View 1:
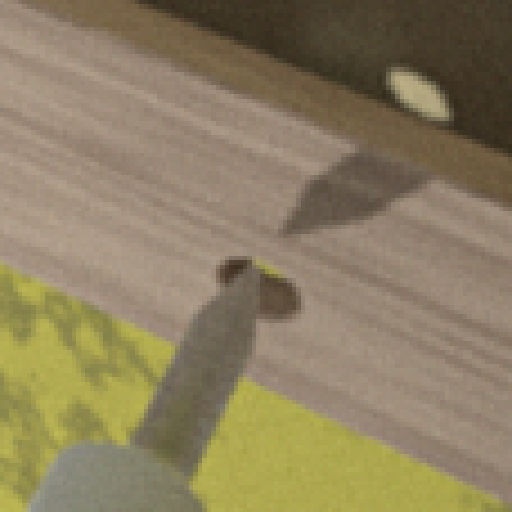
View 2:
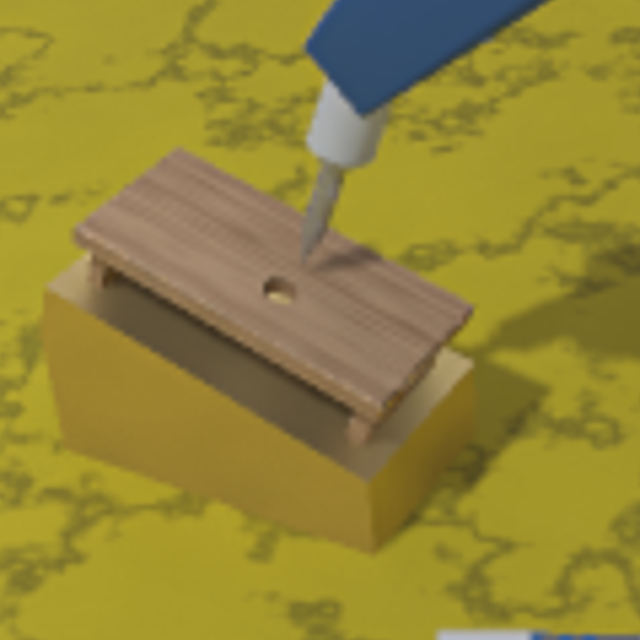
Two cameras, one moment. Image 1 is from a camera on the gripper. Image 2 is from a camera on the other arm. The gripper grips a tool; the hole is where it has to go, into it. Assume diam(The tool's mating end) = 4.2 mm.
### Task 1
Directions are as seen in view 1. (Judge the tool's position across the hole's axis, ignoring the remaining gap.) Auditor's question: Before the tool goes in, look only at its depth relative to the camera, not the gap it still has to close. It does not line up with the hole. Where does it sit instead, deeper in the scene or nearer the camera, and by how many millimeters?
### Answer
Nearer the camera, 5.6 mm

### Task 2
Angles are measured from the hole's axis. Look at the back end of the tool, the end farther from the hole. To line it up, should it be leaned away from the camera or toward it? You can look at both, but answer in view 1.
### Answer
Away
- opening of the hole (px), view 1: (259, 291)
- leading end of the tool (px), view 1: (255, 267)
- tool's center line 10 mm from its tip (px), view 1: (201, 377)
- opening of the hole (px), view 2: (282, 290)
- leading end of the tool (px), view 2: (302, 262)
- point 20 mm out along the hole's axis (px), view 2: (308, 192)
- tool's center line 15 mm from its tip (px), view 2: (329, 182)
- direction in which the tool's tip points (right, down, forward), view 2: [-0.17, 0.80, 0.58]
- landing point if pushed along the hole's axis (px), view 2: (299, 272)
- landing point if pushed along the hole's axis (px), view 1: (267, 241)
